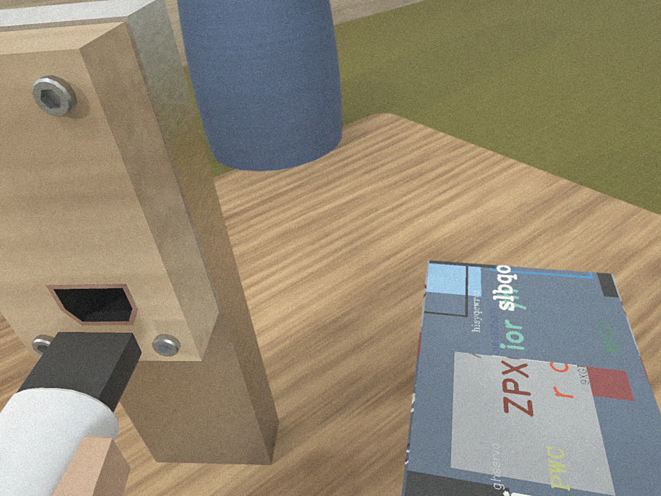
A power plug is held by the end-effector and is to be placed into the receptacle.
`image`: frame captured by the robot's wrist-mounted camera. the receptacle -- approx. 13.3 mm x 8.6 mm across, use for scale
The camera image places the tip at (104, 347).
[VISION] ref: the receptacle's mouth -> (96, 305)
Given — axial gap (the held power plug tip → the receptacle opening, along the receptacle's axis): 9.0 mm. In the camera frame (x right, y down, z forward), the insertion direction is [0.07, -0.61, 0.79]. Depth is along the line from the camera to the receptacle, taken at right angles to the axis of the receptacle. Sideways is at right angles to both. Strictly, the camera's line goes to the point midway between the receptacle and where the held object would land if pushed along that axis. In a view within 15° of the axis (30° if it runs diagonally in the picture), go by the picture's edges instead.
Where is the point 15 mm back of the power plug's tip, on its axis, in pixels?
(59, 427)

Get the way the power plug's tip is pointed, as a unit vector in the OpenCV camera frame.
[0.07, -0.61, 0.79]

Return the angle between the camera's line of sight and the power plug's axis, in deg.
56

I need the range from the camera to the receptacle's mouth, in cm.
9.9 cm

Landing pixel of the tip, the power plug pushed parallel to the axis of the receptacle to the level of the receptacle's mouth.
(126, 309)

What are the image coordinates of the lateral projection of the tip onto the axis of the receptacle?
(72, 343)
